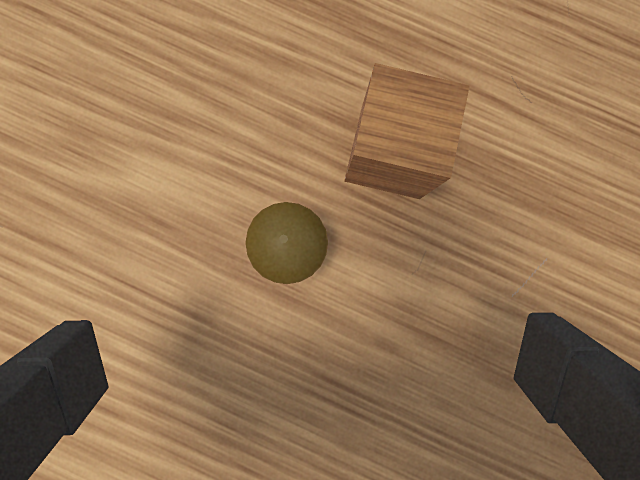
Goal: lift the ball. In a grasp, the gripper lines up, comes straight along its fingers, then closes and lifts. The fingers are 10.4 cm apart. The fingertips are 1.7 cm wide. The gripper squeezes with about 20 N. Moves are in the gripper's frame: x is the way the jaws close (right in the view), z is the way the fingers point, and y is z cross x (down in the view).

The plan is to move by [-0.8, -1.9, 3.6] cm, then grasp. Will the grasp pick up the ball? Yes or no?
No

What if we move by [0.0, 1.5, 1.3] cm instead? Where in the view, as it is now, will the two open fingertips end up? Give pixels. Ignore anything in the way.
[138, 367] and [484, 360]

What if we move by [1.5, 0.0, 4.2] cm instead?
[212, 277] and [493, 273]

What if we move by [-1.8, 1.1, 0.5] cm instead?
[55, 376] and [437, 368]
